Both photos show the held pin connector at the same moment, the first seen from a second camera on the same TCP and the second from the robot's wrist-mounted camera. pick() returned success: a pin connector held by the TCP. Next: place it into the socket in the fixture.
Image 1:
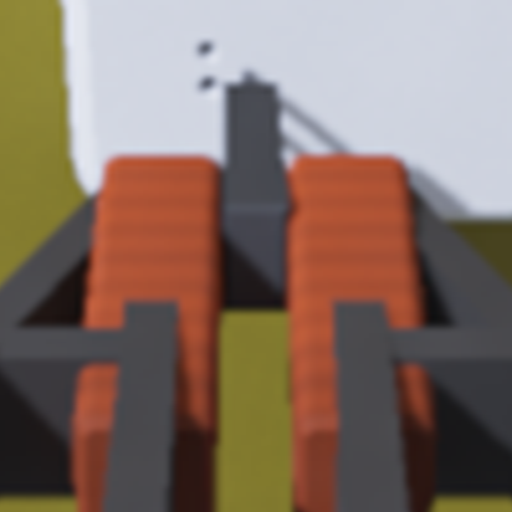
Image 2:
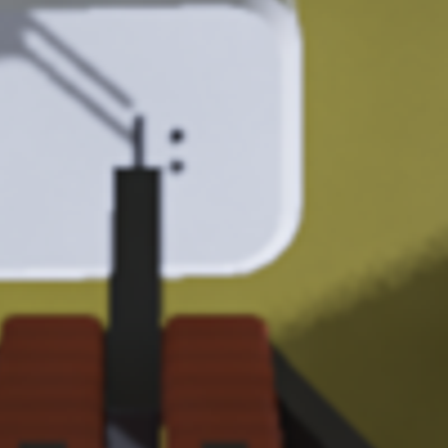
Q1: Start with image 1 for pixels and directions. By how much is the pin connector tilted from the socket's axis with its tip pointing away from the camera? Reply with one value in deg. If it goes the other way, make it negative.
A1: 11.4
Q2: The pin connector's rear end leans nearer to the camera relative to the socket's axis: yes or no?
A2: Yes
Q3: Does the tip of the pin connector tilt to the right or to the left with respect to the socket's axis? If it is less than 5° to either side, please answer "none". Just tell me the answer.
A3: none
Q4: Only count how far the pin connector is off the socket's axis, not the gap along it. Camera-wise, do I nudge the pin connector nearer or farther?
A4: nearer
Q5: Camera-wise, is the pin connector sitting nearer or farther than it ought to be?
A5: farther
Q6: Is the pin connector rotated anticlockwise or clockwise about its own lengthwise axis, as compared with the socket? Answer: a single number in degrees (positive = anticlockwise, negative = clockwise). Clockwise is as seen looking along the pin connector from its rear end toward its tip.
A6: -1.5
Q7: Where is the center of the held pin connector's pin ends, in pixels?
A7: [248, 95]
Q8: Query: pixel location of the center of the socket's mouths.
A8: [208, 68]
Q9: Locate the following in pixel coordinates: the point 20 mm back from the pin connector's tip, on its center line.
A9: [252, 187]
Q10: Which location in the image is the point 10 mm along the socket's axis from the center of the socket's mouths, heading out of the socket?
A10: [205, 140]
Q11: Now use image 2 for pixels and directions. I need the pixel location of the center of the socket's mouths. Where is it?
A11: [175, 151]
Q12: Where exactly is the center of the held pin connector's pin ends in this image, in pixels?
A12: [139, 133]
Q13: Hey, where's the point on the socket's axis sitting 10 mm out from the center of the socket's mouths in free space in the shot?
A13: [178, 212]
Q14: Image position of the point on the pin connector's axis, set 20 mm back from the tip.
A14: [135, 310]
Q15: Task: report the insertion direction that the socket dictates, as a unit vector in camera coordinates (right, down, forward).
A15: [0.00, -0.47, 0.88]
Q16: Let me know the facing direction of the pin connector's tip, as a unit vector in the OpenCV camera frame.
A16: [0.02, -0.64, 0.77]
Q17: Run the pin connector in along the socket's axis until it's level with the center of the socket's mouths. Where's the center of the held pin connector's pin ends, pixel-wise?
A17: [139, 130]
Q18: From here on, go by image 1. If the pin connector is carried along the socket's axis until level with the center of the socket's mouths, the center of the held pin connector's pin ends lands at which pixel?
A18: [248, 91]
